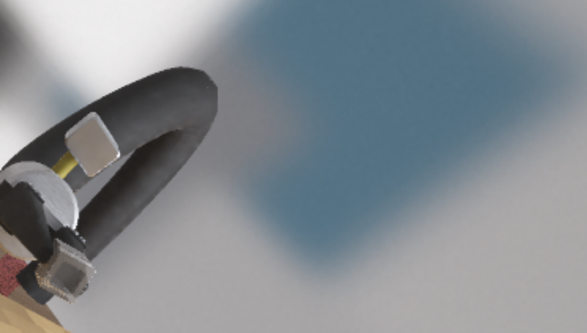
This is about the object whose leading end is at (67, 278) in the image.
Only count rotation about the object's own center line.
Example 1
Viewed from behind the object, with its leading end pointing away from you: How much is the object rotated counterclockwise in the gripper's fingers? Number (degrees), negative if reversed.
-15

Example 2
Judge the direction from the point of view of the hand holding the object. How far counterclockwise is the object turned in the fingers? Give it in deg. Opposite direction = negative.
-15

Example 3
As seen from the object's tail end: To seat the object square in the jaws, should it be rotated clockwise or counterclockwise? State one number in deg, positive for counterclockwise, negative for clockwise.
15

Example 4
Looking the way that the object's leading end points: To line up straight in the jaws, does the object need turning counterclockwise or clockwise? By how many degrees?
Counterclockwise, 15°
